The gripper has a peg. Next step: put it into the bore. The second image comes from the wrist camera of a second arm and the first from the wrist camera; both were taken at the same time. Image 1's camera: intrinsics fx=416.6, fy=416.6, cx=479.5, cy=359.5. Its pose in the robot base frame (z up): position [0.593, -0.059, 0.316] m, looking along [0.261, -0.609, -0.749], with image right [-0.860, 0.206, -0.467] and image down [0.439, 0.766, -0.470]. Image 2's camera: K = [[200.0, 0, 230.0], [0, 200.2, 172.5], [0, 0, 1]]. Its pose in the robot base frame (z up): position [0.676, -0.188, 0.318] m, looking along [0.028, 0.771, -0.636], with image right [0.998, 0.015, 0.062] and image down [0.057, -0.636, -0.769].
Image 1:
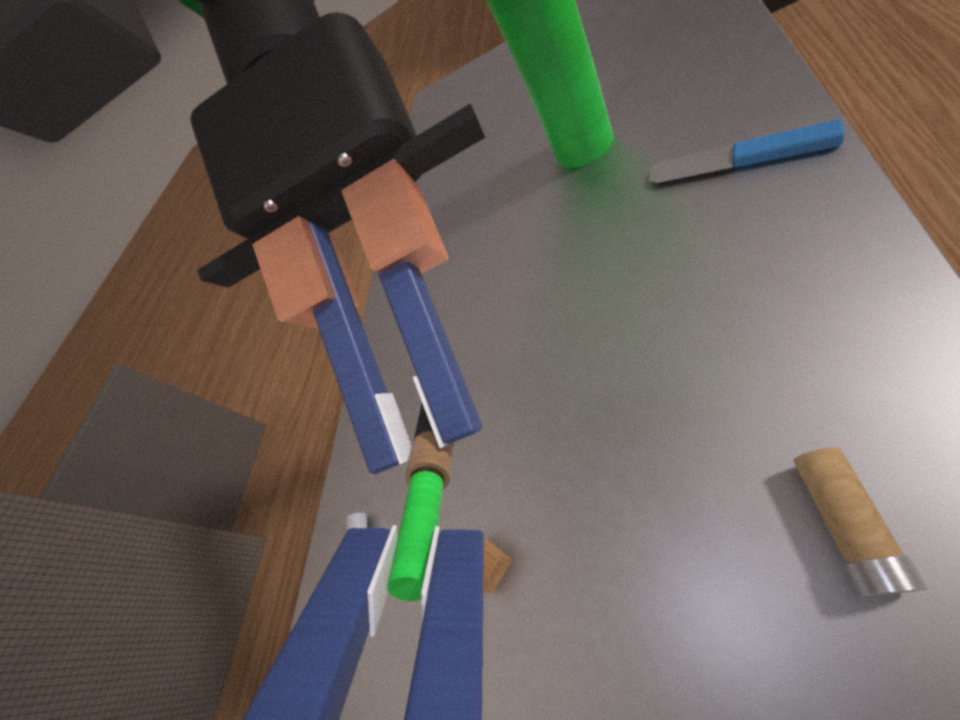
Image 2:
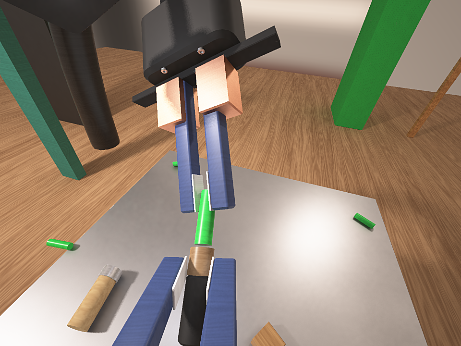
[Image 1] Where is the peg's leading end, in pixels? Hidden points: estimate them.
(426, 483)
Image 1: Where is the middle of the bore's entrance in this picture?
(427, 478)
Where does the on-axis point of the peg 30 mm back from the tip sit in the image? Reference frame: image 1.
(412, 566)
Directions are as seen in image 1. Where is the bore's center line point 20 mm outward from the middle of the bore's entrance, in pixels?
(419, 528)
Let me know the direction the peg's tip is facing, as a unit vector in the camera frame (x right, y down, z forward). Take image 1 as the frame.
[0.02, -0.52, 0.85]
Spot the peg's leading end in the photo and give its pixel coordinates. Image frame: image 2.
(203, 244)
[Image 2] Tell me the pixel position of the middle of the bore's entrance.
(202, 248)
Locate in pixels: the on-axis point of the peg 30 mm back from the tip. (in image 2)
(208, 200)
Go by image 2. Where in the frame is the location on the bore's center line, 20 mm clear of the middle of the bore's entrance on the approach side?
(206, 217)
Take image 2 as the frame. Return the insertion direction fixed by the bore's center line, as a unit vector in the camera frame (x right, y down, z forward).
[-0.06, 0.89, -0.45]
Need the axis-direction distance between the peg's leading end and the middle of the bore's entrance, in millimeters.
2.1 mm
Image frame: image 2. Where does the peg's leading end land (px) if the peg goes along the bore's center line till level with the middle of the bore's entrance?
(202, 248)
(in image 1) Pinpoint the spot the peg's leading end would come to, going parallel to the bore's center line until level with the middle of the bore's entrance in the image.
(427, 478)
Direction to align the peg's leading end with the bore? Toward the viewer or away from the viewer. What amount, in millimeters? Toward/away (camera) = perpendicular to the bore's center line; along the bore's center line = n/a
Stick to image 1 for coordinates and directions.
0.0 mm
